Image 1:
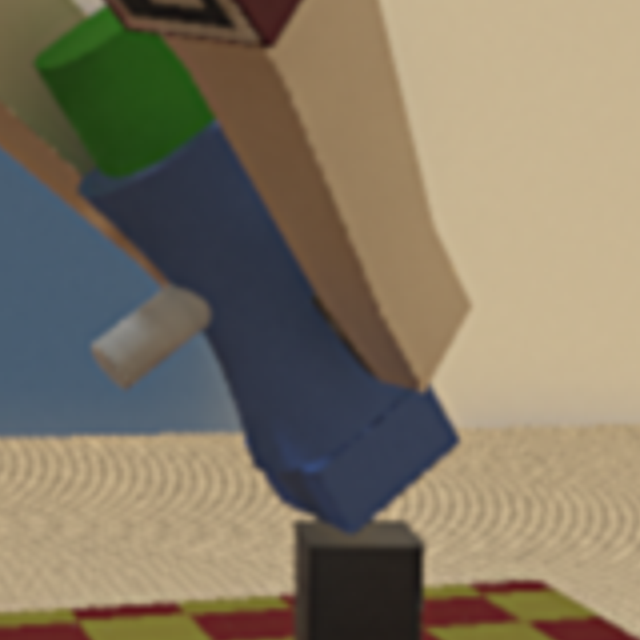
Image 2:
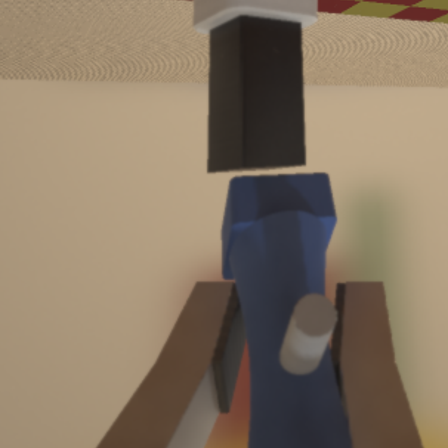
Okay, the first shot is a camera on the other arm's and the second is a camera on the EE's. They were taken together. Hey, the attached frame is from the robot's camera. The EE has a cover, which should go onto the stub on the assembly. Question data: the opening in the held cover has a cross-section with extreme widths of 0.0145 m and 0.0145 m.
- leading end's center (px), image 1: (369, 472)
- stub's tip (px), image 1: (358, 532)
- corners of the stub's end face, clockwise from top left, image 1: (293, 519), (404, 519), (426, 545), (309, 546)
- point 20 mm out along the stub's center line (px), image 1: (362, 369)
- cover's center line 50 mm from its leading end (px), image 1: (160, 118)
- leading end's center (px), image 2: (274, 202)
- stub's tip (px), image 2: (256, 169)
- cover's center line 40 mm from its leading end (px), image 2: (298, 440)
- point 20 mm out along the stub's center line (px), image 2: (257, 282)
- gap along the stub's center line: 6.5 mm
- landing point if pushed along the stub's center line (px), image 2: (273, 168)
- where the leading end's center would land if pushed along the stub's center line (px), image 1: (368, 522)
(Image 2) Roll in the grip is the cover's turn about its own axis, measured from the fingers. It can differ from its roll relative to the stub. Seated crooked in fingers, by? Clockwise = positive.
+15°
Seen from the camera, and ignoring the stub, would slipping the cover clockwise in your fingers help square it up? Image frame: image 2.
No
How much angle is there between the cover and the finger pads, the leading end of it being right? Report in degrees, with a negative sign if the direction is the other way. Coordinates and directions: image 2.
-13
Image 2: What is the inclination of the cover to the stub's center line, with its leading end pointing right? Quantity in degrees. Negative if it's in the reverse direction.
-4
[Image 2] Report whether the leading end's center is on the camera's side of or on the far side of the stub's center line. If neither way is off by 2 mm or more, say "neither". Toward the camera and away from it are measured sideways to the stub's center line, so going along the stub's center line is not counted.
far side
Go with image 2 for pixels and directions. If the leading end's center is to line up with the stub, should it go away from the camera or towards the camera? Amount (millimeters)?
towards, 4.4 mm
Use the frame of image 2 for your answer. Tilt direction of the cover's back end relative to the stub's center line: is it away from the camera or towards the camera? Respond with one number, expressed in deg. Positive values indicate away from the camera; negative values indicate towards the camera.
-35
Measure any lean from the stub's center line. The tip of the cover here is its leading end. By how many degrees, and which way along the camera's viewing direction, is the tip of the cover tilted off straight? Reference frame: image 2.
35° away from the camera
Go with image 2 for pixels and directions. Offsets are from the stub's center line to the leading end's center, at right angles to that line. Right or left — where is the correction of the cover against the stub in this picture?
Left
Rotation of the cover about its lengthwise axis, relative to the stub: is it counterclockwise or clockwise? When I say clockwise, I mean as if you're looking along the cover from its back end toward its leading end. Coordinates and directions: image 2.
counterclockwise
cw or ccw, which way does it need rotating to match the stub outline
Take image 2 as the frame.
cw
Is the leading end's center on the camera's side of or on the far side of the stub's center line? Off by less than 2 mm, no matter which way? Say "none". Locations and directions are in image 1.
far side
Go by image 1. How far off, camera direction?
5.4 mm too far from the camera.
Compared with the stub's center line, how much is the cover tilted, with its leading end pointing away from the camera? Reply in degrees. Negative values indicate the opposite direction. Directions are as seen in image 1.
21
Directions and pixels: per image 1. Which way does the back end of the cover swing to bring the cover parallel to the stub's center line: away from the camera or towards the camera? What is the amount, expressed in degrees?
away, 21°
